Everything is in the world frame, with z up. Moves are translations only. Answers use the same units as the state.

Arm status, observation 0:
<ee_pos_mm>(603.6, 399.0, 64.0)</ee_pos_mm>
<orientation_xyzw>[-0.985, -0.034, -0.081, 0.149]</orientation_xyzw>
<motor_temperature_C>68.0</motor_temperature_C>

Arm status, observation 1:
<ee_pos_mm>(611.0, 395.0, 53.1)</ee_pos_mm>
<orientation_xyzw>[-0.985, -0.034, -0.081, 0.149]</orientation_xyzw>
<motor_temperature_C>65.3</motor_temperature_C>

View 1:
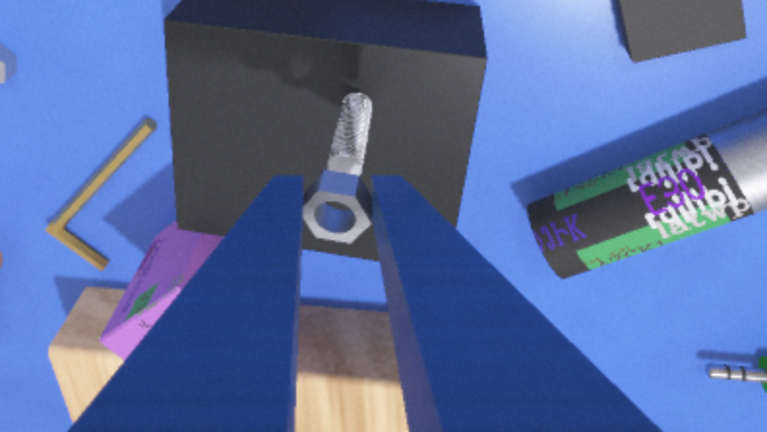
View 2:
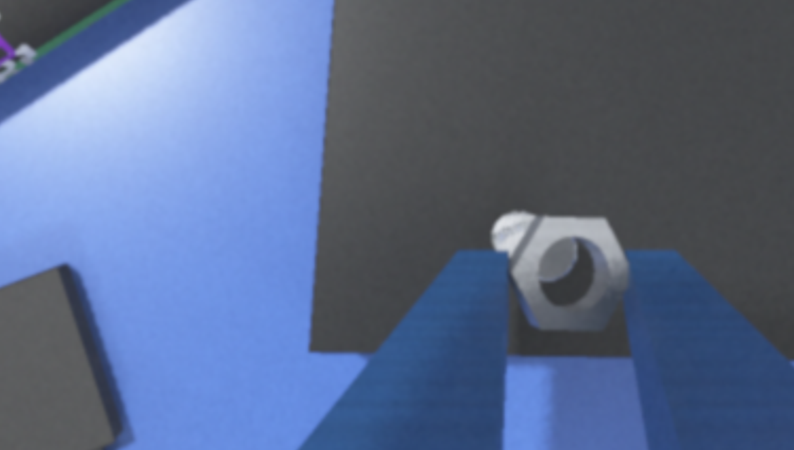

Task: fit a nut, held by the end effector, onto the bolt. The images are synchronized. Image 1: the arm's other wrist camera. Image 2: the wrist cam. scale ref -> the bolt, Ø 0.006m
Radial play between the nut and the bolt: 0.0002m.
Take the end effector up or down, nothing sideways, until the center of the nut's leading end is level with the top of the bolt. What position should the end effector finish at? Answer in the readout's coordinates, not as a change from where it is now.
(611.0, 395.0, 45.1)

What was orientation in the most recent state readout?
[-0.985, -0.034, -0.081, 0.149]

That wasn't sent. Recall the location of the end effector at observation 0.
(603.6, 399.0, 64.0)
